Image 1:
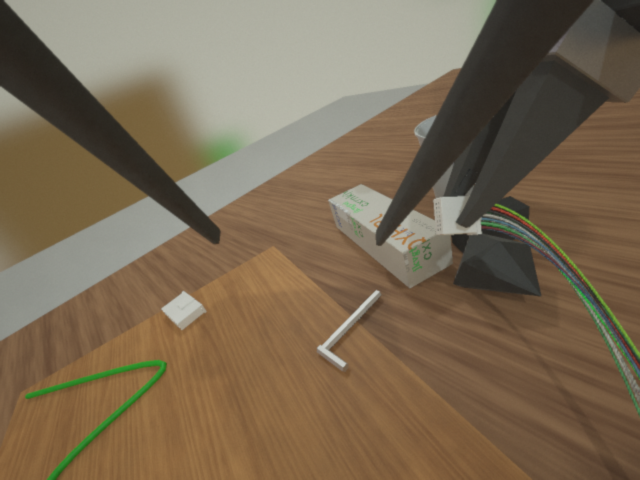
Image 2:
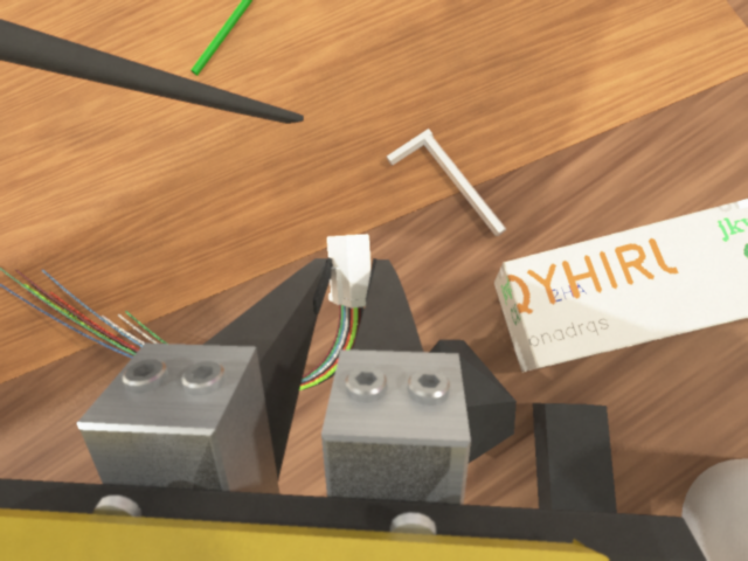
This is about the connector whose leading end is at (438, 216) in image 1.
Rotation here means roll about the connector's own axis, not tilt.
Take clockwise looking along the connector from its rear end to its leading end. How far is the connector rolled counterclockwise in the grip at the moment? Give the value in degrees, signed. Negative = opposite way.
-28
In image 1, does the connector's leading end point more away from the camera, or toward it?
Toward
